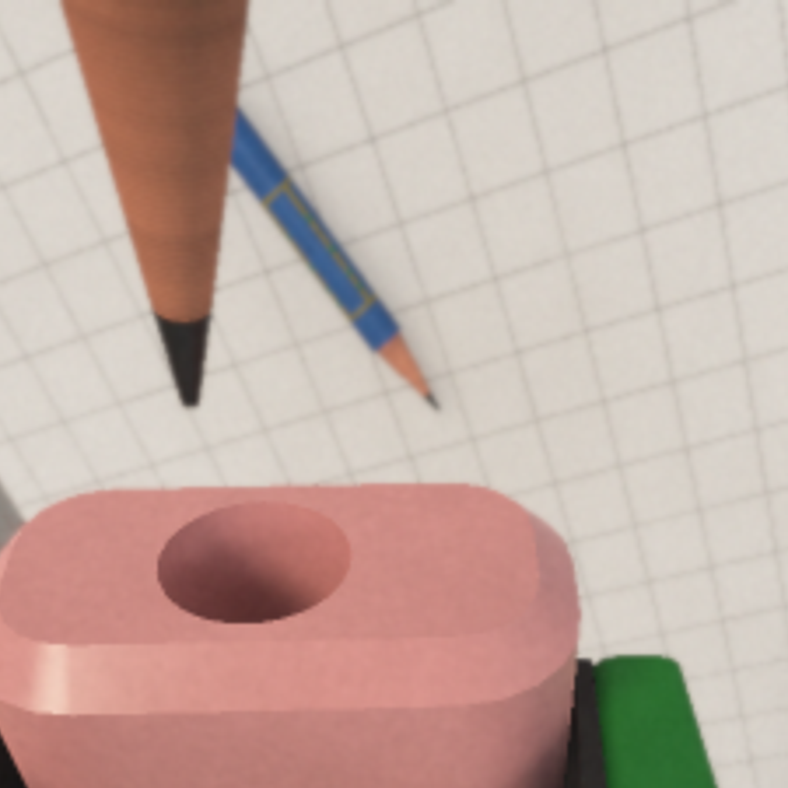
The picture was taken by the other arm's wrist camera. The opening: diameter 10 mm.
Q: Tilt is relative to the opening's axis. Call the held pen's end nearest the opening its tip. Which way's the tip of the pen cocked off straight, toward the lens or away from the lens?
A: Away
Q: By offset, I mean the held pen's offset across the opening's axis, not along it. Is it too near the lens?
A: Yes
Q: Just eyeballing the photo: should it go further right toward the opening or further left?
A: It should go further right.
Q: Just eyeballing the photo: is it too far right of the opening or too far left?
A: It's too far left.
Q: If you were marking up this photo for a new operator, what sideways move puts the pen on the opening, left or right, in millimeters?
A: Right, 1 mm
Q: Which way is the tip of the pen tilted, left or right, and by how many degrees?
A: Left, 6 degrees
